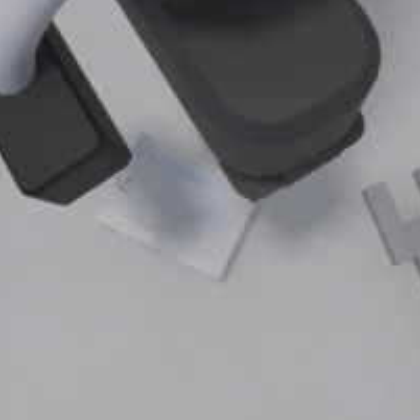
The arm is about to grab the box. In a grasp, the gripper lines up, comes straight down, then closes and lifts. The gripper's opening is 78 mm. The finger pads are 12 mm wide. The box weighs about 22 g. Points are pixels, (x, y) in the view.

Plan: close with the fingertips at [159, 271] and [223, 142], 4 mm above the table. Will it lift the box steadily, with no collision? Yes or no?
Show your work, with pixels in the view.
Way in: clear.
The fingers overlap it by 20 mm from their tips.
Width at the pads: 51 mm
Once gripped, the pads press on it head-on.
Weight: about 22 g
Center of mass: [180, 208], 4 mm horizontally from the middle of where it's gripped
The pads can hold that.
Answer: Yes
